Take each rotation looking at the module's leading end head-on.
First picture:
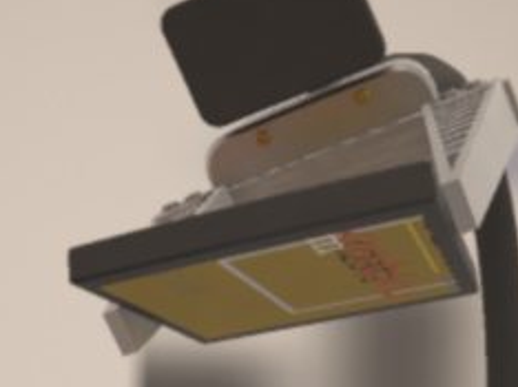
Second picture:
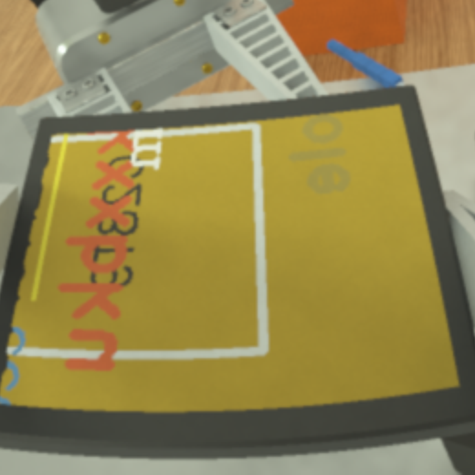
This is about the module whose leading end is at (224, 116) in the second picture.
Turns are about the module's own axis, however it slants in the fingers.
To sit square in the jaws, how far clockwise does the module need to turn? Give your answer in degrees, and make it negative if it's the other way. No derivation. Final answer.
-8
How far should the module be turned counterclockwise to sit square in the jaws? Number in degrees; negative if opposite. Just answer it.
8
